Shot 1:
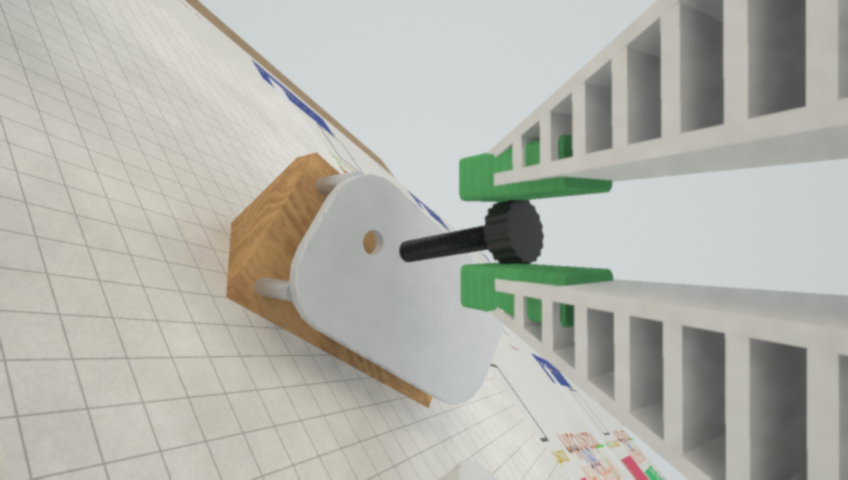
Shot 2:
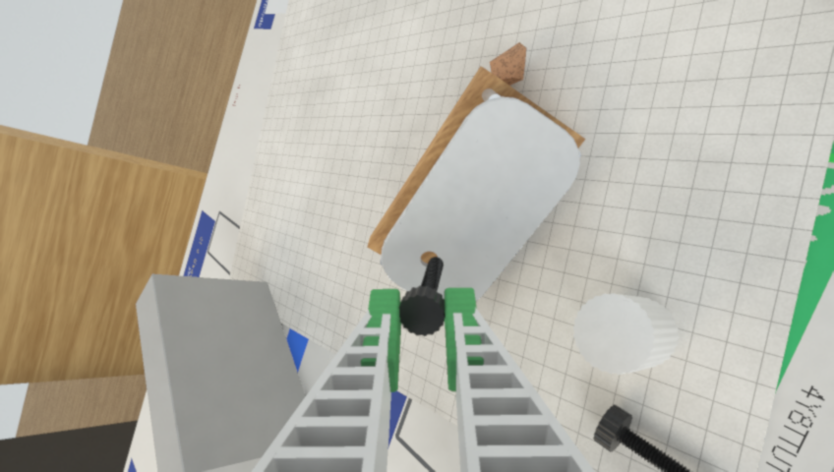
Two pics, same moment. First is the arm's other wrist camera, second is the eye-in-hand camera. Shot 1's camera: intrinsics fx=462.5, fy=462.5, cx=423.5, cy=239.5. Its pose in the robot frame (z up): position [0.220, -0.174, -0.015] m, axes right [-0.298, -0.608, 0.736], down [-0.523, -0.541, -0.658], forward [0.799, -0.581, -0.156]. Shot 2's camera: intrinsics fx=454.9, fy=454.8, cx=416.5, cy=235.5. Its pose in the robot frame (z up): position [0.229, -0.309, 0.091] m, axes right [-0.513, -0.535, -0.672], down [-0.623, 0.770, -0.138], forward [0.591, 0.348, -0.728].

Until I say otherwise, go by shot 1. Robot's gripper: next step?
Swing the grasped screw's back end 8 deg down in the image, pivoting on its tip. Shift the grasped screw 2.4 mm up in the image and 3.4 mm closer to the camera. Then slide it straight in.
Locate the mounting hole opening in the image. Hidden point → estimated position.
(373, 242)
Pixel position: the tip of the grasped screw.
(406, 251)
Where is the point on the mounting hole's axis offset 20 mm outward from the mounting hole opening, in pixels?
(422, 243)
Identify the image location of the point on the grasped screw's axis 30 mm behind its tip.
(497, 235)
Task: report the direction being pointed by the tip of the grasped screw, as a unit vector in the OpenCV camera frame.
[-0.71, 0.14, 0.69]
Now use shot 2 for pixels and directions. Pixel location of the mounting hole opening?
(429, 259)
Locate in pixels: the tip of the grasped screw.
(436, 263)
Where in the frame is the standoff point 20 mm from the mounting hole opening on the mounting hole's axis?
(429, 284)
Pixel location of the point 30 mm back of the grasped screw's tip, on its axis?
(424, 303)
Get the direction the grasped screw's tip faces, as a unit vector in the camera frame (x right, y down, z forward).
[0.16, -0.37, 0.92]
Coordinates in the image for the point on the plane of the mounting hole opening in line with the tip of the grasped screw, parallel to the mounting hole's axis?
(435, 251)
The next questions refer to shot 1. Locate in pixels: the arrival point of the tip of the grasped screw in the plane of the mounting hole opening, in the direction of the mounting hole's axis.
(382, 251)
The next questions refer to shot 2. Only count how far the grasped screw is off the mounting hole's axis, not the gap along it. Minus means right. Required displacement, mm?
2.6 mm
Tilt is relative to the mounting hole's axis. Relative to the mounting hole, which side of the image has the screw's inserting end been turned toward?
Right
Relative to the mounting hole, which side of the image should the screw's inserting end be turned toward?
Left
